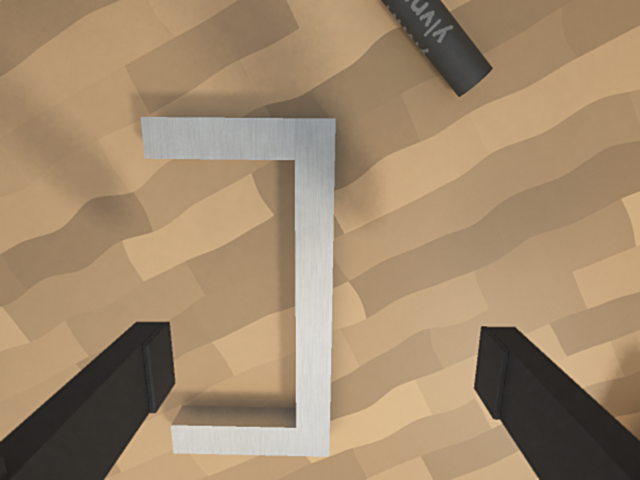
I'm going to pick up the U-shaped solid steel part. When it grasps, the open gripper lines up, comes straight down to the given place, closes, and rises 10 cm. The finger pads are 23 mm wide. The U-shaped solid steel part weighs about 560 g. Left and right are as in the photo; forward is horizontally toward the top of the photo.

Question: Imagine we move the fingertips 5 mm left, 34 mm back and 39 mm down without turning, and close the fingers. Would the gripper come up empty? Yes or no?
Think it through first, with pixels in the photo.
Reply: Open fingertips: [204, 374] and [424, 378]
Their height above the table: 21 mm
Way in: clear.
Between the pads: nothing. They close 7 mm short of it.
Answer: Yes

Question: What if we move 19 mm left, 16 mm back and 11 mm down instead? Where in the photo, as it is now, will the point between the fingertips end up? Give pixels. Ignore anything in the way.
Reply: [272, 377]

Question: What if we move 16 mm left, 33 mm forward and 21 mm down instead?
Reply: [280, 243]

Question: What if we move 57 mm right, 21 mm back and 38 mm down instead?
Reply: [451, 352]

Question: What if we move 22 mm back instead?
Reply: [323, 411]
